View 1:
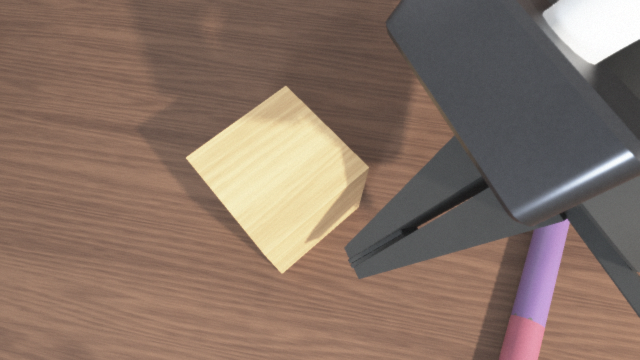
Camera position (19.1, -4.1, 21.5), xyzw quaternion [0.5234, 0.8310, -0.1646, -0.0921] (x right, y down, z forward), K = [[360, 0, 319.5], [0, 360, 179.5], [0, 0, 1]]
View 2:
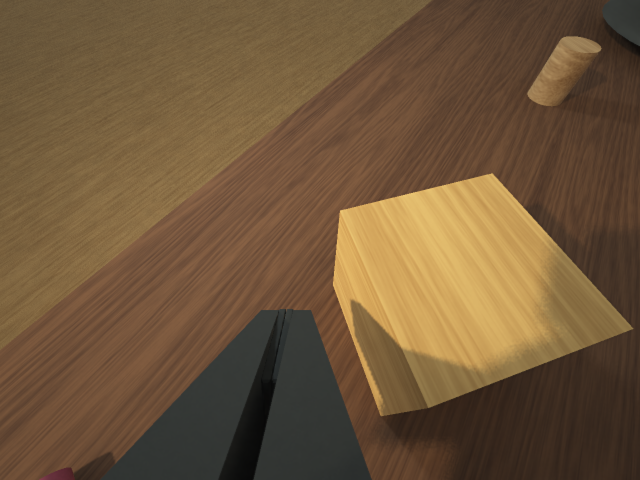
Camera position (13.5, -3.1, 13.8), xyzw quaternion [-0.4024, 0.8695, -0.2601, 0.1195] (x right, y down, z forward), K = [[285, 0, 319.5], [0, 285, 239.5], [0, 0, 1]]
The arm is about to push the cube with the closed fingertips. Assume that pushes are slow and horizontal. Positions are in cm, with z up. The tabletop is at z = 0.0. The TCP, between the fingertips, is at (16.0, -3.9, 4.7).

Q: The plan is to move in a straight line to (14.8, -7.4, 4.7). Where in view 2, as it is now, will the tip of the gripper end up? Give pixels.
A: (392, 292)

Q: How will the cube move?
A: It slides along with almost no turn.

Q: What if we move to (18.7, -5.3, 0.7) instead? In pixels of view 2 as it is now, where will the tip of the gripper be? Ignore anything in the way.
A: (285, 293)

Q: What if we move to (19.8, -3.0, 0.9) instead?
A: (230, 305)

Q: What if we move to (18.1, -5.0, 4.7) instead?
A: (277, 267)

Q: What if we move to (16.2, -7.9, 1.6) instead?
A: (361, 291)
